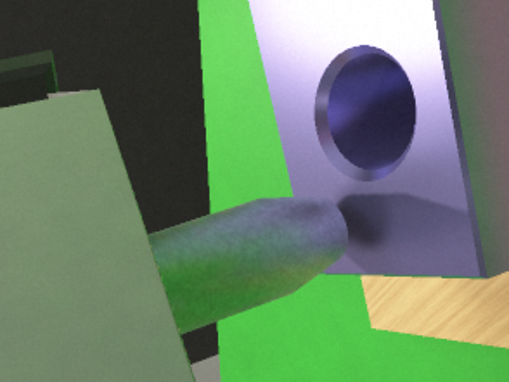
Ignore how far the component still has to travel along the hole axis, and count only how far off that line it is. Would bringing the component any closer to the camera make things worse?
No
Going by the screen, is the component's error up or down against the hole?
The error is down on the screen.
